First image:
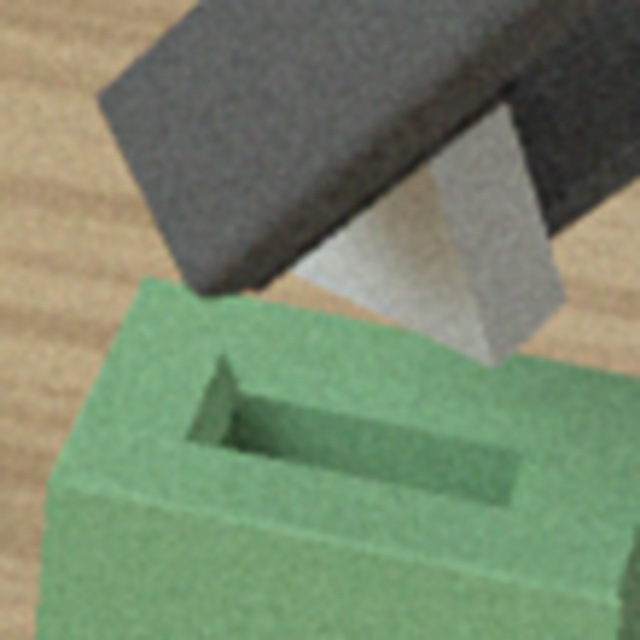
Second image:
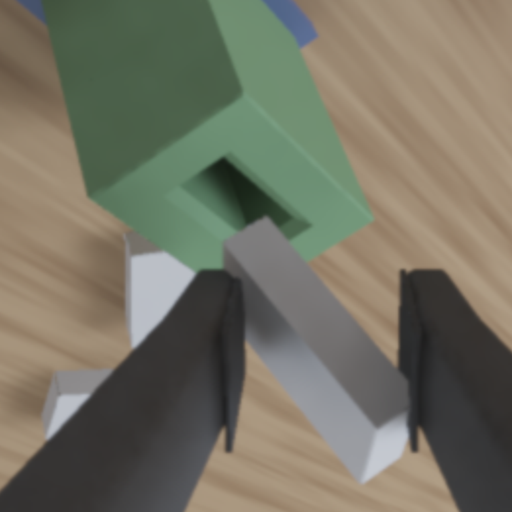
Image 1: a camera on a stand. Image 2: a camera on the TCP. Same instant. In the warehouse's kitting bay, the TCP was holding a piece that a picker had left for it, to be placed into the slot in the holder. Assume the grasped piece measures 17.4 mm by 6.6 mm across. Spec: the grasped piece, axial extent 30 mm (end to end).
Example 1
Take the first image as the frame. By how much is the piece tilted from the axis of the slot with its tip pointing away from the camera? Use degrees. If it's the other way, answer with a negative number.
11

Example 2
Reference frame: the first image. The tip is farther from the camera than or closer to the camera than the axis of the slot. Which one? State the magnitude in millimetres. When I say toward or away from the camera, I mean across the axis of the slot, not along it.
Farther, 1 mm

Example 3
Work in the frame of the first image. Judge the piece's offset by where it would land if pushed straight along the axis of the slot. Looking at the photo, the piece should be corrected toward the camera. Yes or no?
Yes

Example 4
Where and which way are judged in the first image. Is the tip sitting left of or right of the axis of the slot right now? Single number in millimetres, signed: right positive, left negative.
2

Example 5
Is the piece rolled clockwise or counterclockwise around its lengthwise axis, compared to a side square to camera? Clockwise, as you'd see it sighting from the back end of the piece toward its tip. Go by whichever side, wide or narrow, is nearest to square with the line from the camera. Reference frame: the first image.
Counterclockwise

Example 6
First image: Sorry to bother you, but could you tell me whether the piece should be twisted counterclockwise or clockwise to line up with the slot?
Counterclockwise

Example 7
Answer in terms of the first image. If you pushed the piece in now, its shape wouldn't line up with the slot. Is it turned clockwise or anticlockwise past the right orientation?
It's turned clockwise past it.

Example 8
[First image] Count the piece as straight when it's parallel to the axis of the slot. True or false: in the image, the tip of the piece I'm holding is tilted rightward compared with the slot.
True

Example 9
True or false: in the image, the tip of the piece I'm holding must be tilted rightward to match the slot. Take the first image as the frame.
False
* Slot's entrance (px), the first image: (373, 429)
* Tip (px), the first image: (428, 289)
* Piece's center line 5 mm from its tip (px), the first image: (408, 229)
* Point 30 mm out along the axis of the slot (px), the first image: (419, 6)
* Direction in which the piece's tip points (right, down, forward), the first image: [0.29, 0.80, 0.52]
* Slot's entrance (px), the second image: (242, 211)
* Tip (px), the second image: (243, 265)
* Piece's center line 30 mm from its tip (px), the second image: (388, 442)
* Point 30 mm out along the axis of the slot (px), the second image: (305, 394)
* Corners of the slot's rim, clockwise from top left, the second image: (181, 195), (226, 165), (297, 226), (256, 253)
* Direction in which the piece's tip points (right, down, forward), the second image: [-0.60, -0.70, 0.38]
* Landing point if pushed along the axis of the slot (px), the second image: (224, 209)
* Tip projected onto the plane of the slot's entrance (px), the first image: (413, 425)

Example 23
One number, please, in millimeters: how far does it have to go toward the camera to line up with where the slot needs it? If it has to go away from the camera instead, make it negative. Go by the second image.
-2 mm

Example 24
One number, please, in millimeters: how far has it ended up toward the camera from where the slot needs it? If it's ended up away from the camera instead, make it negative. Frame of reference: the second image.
+2 mm

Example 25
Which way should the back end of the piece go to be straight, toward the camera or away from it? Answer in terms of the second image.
Toward the camera, by 11°.
